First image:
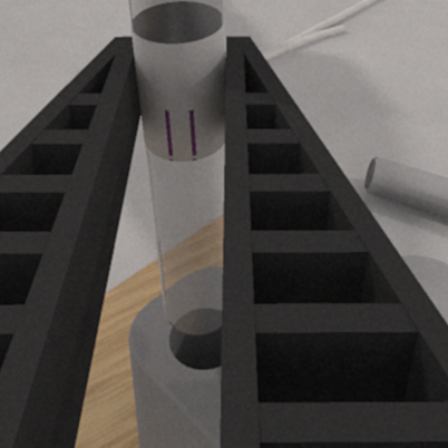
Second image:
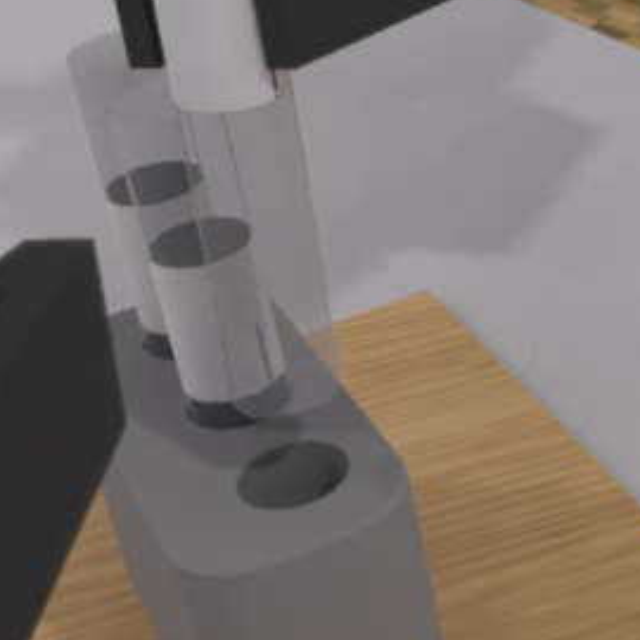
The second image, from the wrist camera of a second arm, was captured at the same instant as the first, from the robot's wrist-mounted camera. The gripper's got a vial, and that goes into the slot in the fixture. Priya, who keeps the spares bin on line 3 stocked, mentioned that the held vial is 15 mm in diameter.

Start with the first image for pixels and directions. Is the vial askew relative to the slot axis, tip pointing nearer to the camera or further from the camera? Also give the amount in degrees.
3° further

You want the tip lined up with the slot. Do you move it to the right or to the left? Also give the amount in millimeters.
1 mm right

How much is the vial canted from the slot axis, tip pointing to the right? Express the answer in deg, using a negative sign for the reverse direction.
1

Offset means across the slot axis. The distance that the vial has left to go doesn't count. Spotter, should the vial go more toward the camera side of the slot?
No
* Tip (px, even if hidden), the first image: [199, 306]
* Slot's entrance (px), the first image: [204, 337]
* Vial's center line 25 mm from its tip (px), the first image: [192, 218]
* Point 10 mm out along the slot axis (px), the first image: [203, 304]
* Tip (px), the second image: [288, 394]
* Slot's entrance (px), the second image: [293, 474]
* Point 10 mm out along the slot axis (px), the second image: [278, 416]
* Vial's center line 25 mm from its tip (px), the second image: [259, 232]
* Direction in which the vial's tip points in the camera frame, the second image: [0.06, 0.91, 0.41]
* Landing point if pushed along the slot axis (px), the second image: [305, 465]
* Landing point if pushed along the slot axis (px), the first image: [200, 346]

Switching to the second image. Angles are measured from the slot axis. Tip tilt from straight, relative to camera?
2° toward the camera.

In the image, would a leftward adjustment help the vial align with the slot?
Yes
